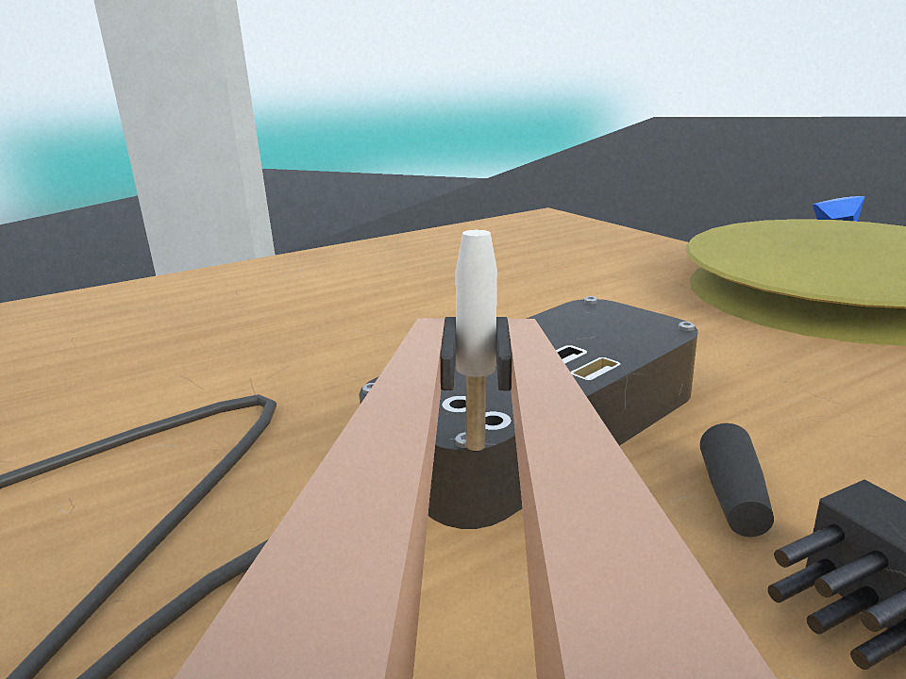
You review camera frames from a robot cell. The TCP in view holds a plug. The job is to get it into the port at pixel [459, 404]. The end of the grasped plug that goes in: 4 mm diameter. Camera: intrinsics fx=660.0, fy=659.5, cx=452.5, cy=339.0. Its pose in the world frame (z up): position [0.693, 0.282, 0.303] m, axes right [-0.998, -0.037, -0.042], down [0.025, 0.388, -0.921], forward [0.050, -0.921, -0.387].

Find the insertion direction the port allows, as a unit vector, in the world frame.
[0.00, 0.00, -1.00]
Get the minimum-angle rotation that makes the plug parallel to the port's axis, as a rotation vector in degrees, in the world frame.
[-1, 2, 0]
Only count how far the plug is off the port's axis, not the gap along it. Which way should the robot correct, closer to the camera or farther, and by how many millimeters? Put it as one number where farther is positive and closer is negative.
+22 mm
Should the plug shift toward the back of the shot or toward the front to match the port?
Toward the back
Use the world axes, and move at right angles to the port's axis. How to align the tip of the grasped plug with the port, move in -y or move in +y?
-y
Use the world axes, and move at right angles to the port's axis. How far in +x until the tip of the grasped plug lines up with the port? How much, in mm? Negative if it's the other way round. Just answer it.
4
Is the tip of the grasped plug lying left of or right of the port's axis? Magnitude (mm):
right, 3 mm
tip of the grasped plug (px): [475, 448]
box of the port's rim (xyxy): [449, 399, 469, 408]
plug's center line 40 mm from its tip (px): [476, 259]
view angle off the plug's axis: 59°
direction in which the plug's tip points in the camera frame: [0.01, 0.93, 0.37]
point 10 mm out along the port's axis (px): [457, 365]
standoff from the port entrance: 1 mm
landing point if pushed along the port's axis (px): [475, 453]
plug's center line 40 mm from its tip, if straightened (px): [469, 260]
